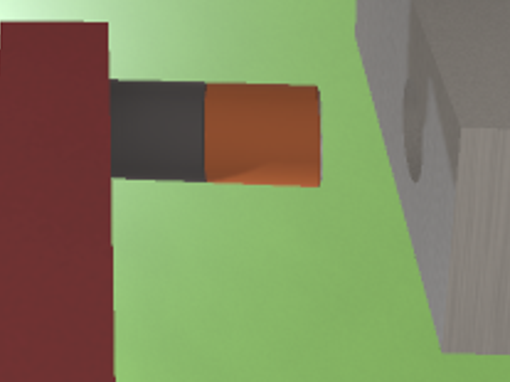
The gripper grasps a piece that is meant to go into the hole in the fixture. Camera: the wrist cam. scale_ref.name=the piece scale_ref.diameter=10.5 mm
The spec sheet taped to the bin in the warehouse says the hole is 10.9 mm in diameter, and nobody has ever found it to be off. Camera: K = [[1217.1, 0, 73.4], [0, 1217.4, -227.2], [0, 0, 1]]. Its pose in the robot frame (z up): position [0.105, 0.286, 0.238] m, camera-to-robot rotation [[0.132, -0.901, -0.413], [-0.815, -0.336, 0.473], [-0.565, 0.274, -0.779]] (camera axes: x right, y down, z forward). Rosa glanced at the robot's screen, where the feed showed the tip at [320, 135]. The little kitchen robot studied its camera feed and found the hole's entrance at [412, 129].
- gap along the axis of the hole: 10 mm
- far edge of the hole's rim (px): [403, 129]
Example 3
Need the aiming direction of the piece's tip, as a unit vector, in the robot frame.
[0.21, -0.88, -0.43]
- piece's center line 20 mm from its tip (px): [134, 129]
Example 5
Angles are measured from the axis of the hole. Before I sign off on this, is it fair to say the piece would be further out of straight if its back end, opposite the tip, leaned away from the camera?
Yes
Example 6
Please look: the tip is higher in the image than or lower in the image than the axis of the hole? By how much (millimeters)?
lower, 1 mm
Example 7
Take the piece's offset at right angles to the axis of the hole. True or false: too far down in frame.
True
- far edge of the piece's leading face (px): [319, 135]
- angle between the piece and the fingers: 97°
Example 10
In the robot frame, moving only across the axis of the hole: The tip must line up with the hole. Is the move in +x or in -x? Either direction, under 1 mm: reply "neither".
neither
